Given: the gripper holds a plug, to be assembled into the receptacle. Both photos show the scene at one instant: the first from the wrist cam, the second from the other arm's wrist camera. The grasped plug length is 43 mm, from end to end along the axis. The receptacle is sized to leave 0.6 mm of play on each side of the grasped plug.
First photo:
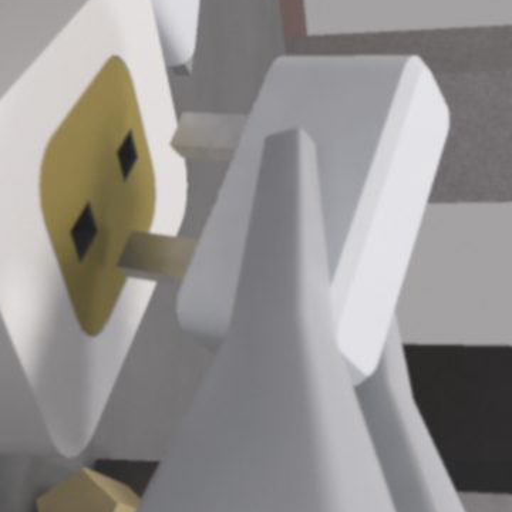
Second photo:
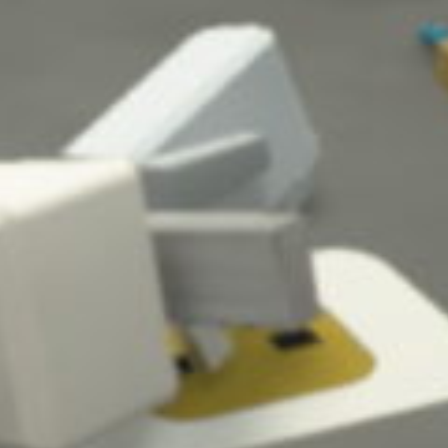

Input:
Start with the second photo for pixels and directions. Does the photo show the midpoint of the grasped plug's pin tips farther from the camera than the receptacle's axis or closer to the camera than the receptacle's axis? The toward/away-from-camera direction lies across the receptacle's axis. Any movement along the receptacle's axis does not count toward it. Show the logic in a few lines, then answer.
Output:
The second photo: tip at [254, 320], receptacle at [235, 352]
The first photo: tip at [155, 192], receptacle at [107, 190]
Let g be the gap along the axis, d the offset away from the second photo's camera, and s the offset to the right in the second photo
s ≈ 3.1 mm
In the second photo it looks 5.4 mm out along the axis: 0.86 g + 0.51 d = 5.4
In the first photo it looks 0.4 mm across the axis (down is positive): -0.99 d - 0.13 s = 0.4
Solving: g = 6.8 mm, d = -0.8 mm
So: Closer
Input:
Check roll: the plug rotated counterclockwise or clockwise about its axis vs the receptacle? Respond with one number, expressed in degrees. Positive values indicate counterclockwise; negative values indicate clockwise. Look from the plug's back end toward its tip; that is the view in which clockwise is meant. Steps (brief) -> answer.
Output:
Across its tip, its midline runs from [204, 374] to [301, 268]
Matched to the receptacle, that would run from [180, 363] to [326, 277]
So it's rolled about 27° counterclockwise
So: +27
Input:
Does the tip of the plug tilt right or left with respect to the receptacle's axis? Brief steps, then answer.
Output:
Tip at [254, 320]
30 mm back along its center line: [185, 168]
If it were straight, that would be at [256, 152]
The difference has a component of 71.3 px left
At about 6.45 px/mm, that's 71.3 / 6.45 = 11.1 mm
Its back end leans asin(11.1 / 30) = 22° that way, so its tip points right
So: Right
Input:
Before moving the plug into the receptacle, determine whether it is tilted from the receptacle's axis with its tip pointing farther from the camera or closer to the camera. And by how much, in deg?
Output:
3 deg farther
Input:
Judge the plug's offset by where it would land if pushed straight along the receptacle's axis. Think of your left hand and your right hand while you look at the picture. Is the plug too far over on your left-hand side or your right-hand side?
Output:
It's too far over on the right-hand side.
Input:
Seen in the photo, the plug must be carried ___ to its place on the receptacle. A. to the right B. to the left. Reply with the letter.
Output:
B
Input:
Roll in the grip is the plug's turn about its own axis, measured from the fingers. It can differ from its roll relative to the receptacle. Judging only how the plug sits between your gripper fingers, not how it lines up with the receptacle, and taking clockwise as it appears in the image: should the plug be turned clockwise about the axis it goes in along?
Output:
No
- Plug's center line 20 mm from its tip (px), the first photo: [258, 203]
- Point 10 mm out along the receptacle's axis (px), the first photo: [168, 189]
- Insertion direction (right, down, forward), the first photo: [-0.98, 0.01, 0.18]
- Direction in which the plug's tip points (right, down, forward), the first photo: [-0.85, -0.10, 0.52]
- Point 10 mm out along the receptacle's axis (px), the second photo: [235, 300]
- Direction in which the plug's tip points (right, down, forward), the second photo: [0.40, 0.79, 0.46]
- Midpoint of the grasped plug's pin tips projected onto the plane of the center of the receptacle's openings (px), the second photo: [253, 355]
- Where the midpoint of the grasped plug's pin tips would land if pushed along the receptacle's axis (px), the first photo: [115, 193]
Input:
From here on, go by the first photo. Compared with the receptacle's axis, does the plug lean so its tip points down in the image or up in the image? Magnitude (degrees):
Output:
5 deg up
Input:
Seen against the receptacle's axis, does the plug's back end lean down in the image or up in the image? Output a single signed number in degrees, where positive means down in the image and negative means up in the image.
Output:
+5
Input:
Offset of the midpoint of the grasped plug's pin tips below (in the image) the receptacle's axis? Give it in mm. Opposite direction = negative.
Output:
+0.4
